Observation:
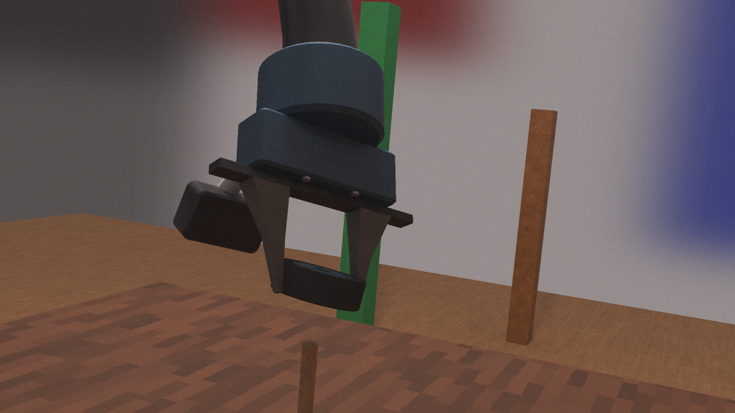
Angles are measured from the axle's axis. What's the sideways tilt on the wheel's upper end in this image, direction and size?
Right, 11°

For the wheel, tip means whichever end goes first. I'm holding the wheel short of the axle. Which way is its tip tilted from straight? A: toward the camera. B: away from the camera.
A
